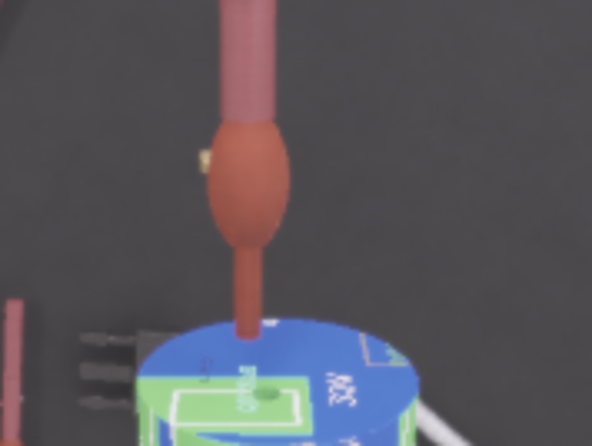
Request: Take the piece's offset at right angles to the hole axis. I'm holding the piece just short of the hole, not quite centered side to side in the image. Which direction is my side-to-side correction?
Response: Rightward.
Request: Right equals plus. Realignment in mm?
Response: 2 mm
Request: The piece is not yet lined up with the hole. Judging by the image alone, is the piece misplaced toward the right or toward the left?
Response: Toward the left
